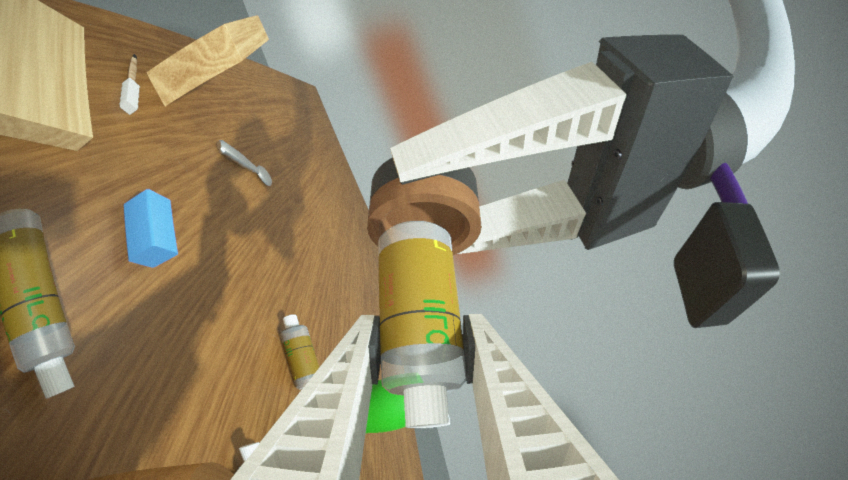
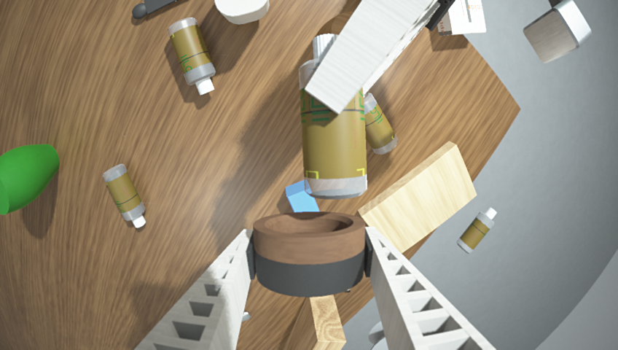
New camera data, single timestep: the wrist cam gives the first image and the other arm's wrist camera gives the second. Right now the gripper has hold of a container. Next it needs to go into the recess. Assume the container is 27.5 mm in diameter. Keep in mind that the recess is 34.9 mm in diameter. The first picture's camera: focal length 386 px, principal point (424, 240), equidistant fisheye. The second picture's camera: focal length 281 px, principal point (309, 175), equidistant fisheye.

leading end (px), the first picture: (414, 238)
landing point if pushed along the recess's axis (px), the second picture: (336, 219)
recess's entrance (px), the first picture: (424, 230)
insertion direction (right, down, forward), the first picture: [-0.01, -0.83, 0.55]
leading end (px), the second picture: (335, 193)
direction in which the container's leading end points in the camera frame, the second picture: [0.05, 0.99, 0.12]

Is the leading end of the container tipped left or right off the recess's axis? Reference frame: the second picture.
right

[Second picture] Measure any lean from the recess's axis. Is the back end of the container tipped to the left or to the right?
left

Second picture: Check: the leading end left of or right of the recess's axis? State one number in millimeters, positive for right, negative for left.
12

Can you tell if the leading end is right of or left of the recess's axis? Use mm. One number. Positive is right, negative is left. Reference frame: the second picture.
12

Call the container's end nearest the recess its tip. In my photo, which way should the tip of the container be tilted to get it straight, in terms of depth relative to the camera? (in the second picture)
Toward the camera
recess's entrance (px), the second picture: (308, 222)
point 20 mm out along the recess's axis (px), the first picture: (424, 272)

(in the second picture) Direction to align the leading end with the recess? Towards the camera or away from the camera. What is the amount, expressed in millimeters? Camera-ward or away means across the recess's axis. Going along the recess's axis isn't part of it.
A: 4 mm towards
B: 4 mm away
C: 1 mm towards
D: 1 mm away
A

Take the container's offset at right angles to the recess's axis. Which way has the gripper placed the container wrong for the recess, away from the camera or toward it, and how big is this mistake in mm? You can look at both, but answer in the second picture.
Away from the camera, 4 mm.
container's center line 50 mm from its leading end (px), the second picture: (330, 80)
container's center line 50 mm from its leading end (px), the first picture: (423, 368)
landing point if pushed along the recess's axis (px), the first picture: (414, 213)

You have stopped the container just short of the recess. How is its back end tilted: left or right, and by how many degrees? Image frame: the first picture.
Right, 4°
